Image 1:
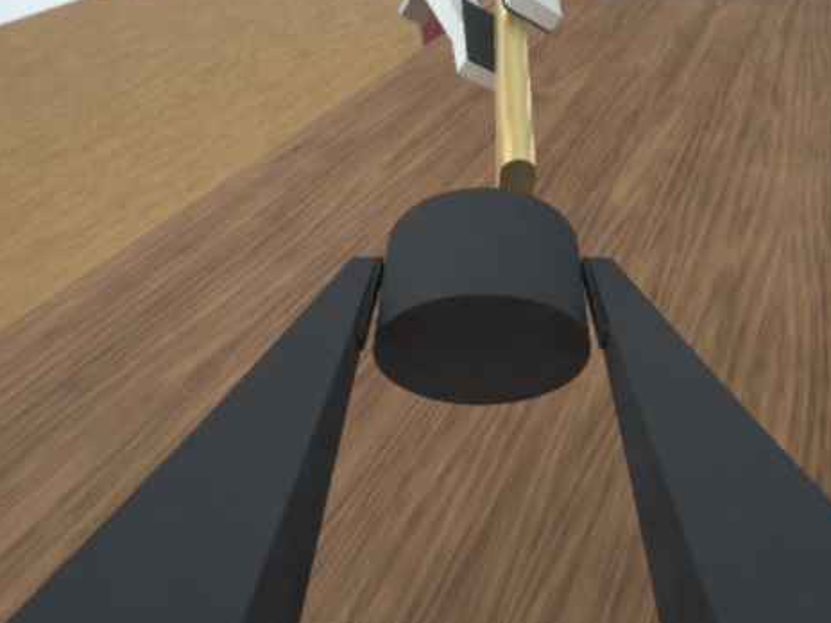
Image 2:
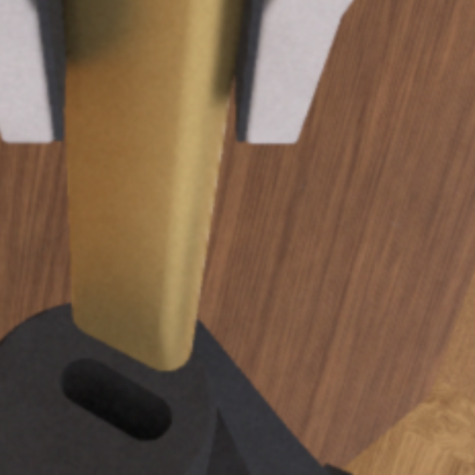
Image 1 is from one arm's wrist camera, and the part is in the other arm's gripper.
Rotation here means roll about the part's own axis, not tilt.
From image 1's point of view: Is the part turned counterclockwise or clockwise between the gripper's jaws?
Counterclockwise
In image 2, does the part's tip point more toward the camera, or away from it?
Away
